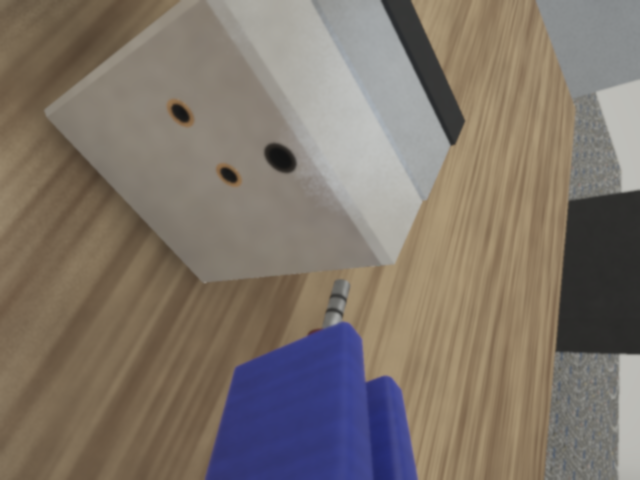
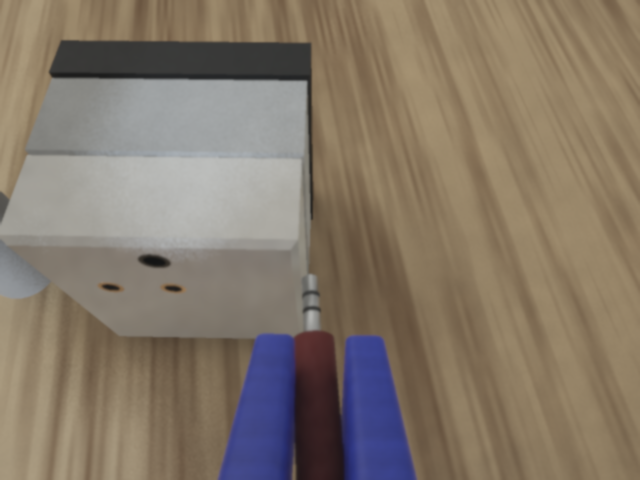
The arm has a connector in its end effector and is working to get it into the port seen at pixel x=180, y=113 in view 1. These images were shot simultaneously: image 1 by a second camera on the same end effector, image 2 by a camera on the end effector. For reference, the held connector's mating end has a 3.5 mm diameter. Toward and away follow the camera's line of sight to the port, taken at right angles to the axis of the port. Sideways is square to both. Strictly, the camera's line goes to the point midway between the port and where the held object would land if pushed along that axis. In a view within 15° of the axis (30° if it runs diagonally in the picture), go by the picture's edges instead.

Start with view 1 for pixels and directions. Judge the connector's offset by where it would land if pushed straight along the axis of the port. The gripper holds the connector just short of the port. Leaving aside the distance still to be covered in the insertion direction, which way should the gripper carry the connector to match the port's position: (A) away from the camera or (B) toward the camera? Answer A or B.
B
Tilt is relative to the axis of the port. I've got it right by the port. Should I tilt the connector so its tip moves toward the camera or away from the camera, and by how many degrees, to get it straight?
Tip toward the camera, 7°
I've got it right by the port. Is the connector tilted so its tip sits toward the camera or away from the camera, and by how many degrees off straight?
Tip away from the camera, 7°
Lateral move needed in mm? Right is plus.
-42.9 mm
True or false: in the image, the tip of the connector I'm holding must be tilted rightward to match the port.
True
